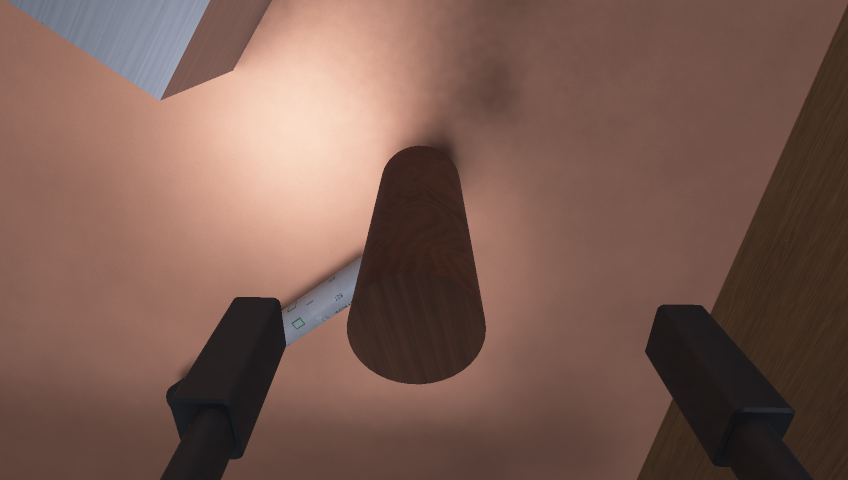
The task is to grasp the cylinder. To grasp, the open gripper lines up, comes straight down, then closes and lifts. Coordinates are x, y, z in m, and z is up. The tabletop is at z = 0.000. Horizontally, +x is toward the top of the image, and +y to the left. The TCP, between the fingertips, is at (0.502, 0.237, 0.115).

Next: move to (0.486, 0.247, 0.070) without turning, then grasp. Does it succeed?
Yes

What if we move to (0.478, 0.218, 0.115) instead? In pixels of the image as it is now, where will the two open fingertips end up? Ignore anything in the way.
(381, 405) and (712, 410)

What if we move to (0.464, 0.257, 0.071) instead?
(273, 334) and (508, 338)

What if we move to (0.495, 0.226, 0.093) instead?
(354, 291) and (653, 296)

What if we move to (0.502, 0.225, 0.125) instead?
(331, 355) and (733, 362)

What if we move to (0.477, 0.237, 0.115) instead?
(298, 409) and (627, 415)

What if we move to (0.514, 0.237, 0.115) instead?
(275, 272) and (663, 279)

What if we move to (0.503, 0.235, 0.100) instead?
(308, 279) and (634, 285)
